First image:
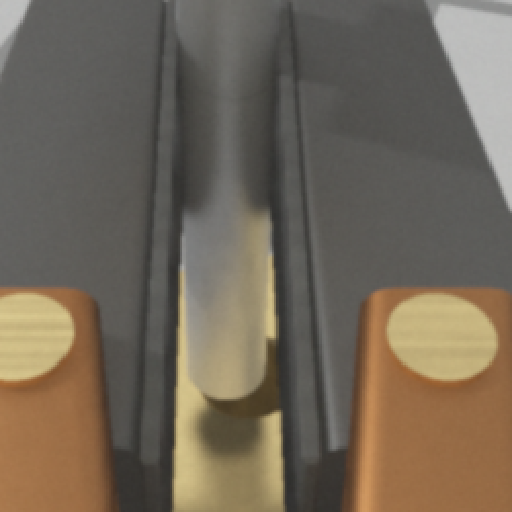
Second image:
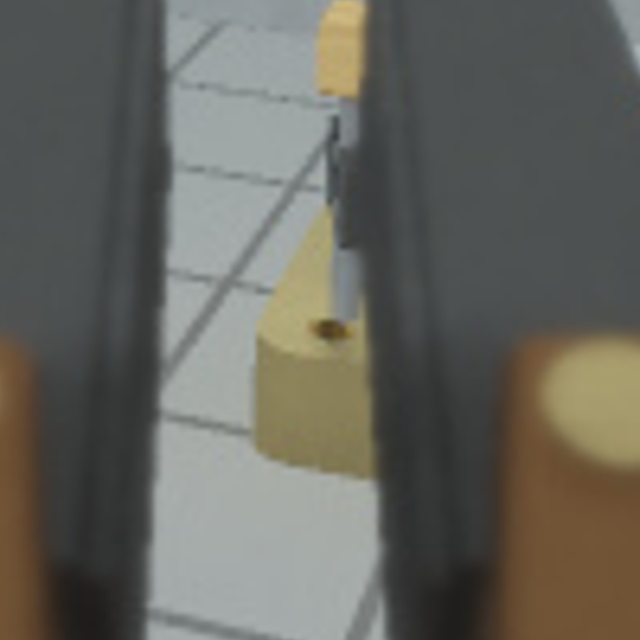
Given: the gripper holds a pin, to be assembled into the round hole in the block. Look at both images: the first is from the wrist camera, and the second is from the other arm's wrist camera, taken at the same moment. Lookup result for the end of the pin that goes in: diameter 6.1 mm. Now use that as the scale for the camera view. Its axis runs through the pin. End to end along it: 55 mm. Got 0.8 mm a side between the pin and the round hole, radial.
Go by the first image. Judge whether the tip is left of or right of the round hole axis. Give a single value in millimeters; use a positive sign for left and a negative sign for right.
1.7
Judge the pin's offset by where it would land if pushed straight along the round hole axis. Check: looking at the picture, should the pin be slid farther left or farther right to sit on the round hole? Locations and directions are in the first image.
Farther right
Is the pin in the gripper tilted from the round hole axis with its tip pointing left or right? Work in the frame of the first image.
left
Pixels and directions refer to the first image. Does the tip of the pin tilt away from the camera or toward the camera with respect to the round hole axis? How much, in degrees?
0 degrees
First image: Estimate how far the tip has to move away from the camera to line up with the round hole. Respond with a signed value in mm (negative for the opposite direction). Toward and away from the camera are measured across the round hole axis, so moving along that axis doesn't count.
2.1
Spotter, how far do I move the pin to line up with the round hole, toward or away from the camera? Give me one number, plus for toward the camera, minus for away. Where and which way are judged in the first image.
-2.1 mm
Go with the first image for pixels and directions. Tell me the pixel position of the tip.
(226, 366)
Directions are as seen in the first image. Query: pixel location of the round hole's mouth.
(248, 374)
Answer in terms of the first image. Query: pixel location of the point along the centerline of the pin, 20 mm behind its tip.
(227, 180)
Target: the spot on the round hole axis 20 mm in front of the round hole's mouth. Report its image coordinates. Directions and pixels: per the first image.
(242, 199)
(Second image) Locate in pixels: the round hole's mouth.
(331, 329)
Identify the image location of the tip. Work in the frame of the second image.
(345, 314)
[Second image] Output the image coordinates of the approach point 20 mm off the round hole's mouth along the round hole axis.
(337, 226)
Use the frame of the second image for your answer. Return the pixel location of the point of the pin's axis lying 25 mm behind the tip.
(353, 182)
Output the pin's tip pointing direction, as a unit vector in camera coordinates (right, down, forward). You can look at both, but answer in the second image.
[-0.04, 0.95, 0.32]
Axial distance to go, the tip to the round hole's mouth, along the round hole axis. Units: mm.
3.9 mm
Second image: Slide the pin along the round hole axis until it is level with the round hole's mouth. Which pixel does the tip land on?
(344, 334)
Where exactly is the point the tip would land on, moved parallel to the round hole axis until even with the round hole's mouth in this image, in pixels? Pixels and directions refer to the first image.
(227, 397)
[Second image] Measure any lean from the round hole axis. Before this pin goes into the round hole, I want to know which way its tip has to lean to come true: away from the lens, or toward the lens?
Away from the lens
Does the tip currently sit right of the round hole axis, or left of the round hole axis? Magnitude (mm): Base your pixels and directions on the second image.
2.3 mm right
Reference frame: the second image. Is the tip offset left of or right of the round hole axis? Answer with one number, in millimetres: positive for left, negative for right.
-2.3
